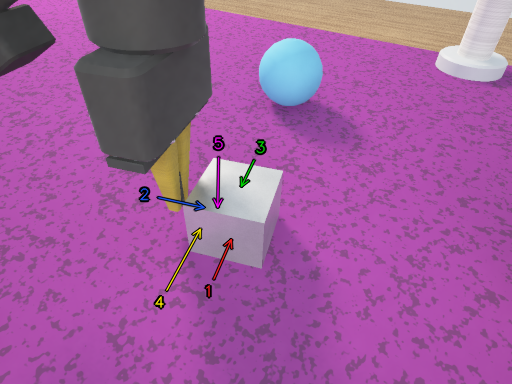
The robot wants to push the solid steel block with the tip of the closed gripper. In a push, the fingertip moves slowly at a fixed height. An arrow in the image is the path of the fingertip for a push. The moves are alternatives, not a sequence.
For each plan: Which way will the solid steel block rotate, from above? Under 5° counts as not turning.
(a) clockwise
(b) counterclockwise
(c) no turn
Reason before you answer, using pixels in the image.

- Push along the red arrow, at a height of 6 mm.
Center of mass: [236, 210]
Path: [213, 279] to [231, 239]
The line of the push goes through the center of mass.
That leaves almost no lever to turn it.
Answer: c

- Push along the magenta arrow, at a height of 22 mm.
Center of mass: [236, 210]
Path: [218, 157] to [217, 207]
Looking along the push, its line passes 13 mm right of the center of mass.
Pushing on the right turns it counterclockwise.
Answer: b

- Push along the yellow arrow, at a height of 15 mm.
Center of mass: [236, 210]
Path: [166, 290] to [200, 229]
Looking along the push, its line passes 20 mm left of the center of mass.
Pushing on the left turns it clockwise.
Answer: a
